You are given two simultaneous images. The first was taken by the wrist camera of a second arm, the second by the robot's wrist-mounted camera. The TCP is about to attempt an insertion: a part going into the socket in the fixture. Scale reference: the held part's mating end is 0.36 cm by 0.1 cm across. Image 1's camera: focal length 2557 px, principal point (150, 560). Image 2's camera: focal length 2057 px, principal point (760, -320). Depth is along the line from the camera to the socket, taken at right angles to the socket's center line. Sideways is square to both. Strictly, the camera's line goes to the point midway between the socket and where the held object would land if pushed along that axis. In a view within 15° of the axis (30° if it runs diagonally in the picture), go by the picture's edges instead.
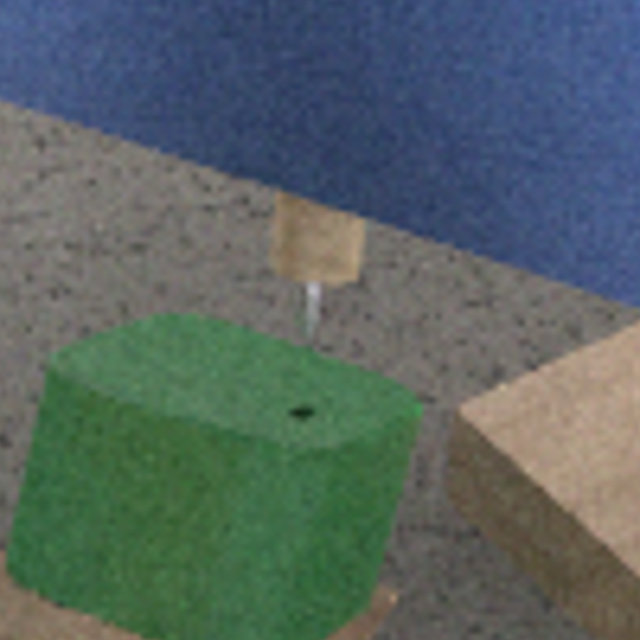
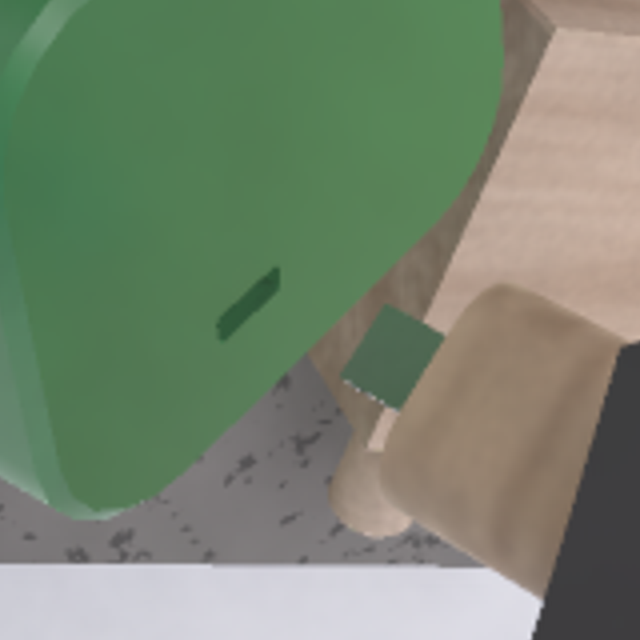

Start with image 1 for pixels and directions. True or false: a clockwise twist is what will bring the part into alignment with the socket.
True
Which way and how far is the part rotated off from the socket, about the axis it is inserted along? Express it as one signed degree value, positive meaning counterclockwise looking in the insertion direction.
+29°
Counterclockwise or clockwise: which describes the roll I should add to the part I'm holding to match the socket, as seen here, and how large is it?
Clockwise, 29°.
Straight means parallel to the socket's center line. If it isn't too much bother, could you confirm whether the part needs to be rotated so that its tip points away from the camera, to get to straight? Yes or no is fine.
No
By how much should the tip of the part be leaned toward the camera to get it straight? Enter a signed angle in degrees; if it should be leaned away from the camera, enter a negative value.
5°
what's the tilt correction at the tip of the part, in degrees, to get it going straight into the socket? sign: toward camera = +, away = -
+5°
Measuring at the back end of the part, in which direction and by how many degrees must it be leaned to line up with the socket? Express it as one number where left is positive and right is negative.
-7°
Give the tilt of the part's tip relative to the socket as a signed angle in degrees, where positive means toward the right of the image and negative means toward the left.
+7°
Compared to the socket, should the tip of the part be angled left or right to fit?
Left.
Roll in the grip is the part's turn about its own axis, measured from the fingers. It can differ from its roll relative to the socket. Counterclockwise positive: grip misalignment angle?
+29°
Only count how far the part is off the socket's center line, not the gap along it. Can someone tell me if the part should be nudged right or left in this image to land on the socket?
It should be nudged right.
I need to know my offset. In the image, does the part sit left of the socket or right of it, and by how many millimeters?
Left of it, 1.5 mm
